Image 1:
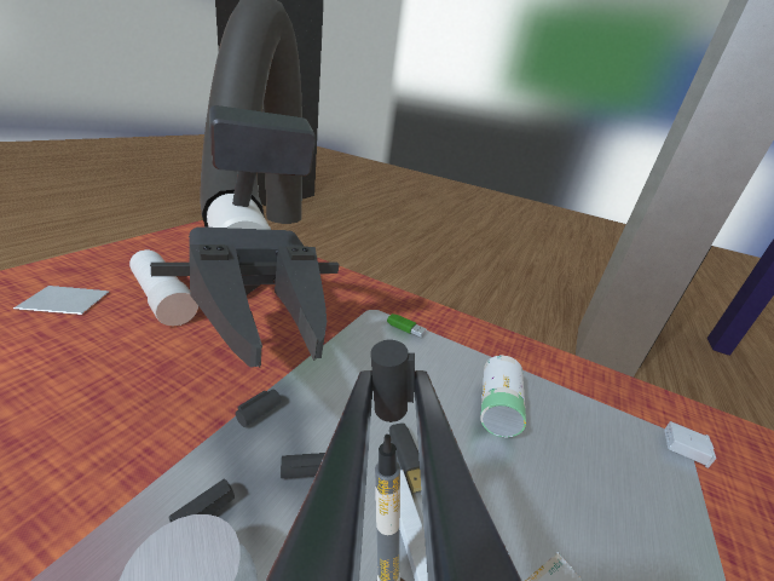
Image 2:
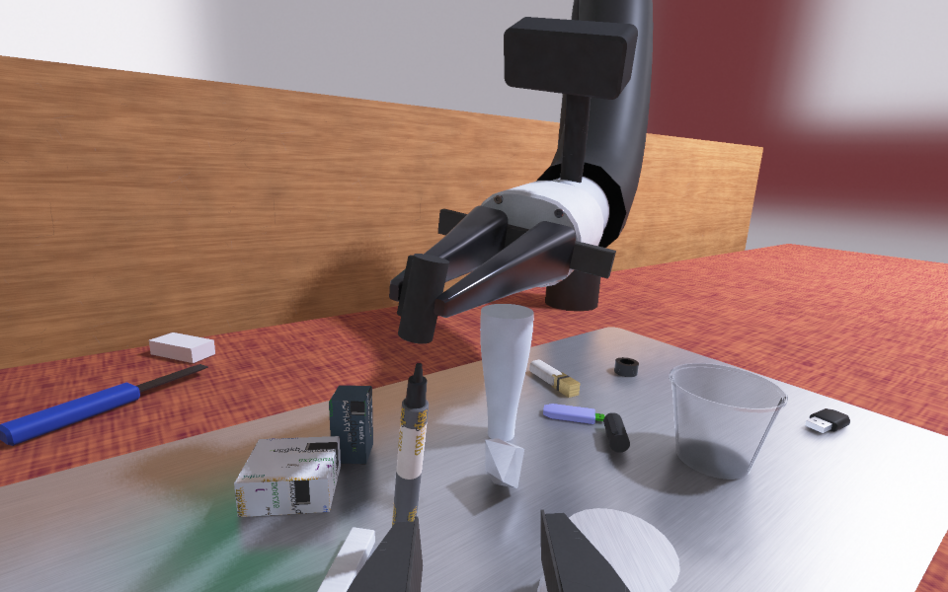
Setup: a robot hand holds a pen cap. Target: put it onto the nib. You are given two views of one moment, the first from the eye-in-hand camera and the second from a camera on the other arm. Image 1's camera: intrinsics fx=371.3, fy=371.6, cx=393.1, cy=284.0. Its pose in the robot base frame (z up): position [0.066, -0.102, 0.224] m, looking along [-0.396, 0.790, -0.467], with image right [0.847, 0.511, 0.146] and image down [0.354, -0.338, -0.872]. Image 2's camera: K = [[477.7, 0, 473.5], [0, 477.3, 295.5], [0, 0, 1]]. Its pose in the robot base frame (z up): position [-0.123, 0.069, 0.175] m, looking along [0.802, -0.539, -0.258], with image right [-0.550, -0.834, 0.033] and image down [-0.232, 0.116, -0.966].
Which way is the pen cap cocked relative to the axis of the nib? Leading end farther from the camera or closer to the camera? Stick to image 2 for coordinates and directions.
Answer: closer
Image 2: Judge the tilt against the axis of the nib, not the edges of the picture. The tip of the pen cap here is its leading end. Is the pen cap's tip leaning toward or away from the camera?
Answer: It's leaning toward the camera.
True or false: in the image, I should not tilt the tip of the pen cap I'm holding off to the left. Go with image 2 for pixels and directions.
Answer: True
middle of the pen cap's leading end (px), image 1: (391, 408)
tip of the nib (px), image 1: (387, 436)
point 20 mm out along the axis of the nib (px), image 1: (387, 395)
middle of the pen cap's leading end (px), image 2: (415, 337)
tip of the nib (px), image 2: (419, 364)
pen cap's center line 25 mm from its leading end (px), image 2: (428, 271)
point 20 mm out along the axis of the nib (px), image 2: (423, 317)
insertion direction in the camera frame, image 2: [-0.13, 0.91, 0.39]
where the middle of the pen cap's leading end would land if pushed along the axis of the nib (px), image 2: (412, 365)
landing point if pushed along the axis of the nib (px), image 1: (391, 432)
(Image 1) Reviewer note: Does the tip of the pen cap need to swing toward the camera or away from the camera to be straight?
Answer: The tip needs to swing 11° toward the camera.
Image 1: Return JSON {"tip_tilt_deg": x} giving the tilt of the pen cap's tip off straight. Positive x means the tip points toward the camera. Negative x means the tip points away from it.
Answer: {"tip_tilt_deg": -11}
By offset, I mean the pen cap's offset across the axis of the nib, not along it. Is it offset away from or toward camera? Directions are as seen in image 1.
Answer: Away
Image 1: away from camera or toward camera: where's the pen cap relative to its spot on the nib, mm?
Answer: away from camera, 2 mm
